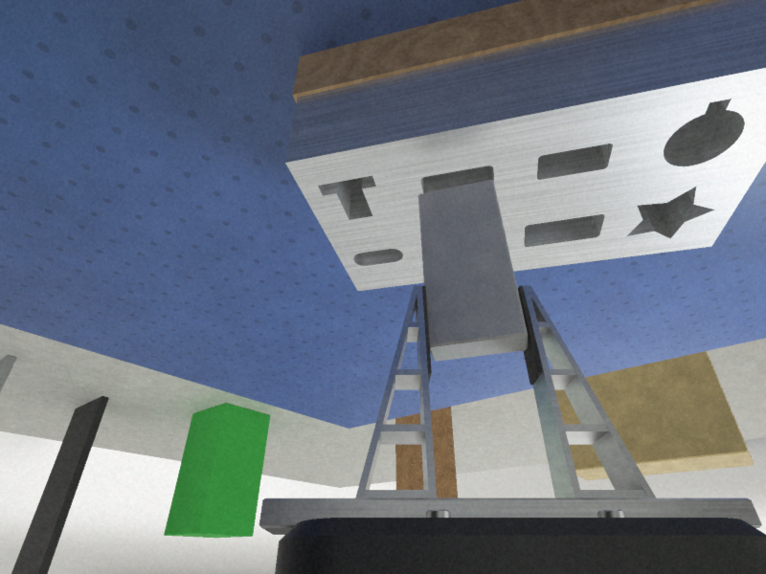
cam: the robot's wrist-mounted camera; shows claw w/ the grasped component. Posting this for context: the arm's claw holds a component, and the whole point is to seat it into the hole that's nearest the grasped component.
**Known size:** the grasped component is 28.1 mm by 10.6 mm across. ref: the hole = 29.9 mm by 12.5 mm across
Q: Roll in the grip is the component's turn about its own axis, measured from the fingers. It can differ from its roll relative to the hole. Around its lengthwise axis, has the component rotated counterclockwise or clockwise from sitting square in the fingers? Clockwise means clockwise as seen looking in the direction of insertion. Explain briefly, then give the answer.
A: Across its leading end, its midline runs from [421, 203] to [492, 188]
Square in the fingers, that would run from [421, 196] to [492, 196]
So it's rolled about 16° counterclockwise
Answer: Counterclockwise
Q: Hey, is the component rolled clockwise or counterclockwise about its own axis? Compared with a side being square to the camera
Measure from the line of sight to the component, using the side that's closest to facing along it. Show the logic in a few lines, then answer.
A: Across its leading end, its midline runs from [421, 203] to [492, 188]
Square to the camera, that would run from [421, 202] to [492, 189]
So it's rolled about 2° counterclockwise
Answer: Counterclockwise
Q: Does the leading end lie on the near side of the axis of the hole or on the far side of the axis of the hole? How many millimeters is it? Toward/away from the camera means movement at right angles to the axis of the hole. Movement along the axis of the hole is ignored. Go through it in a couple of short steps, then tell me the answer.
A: Leading end at [456, 196], hole at [457, 182]
Gap along the axis ≈ 17.9 mm
Pushed straight in, it lands at [452, 163]
Its miss has a component of 19.3 px to the near side
Scale that way ≈ 1.81 px/mm
Offset = 19.3 / 1.81 = 10.7 mm
Answer: 10.7 mm to the near side
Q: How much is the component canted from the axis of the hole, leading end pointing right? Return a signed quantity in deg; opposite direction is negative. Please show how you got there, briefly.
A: Leading end at [456, 196]
50 mm back along its center line: [472, 306]
If it were straight, that would be at [469, 311]
The difference has a component of 3.2 px right
At about 3.24 px/mm, that's 3.2 / 3.24 = 1.0 mm
Its tail end leans asin(1.0 / 50) = 1° that way, so its leading end points left
Answer: -1
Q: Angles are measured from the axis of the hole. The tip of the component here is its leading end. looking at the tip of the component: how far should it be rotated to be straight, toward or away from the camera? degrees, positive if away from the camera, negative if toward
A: -3°
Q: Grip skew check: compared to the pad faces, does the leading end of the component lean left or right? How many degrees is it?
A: 0°
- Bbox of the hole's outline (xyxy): [419, 164, 494, 198]
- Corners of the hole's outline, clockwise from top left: [419, 177], [493, 164], [494, 186], [424, 198]
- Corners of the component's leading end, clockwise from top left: [419, 194], [491, 179], [493, 198], [424, 211]
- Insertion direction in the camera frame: [0.01, -0.85, 0.53]
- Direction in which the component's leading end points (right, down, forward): [0.00, -0.81, 0.58]
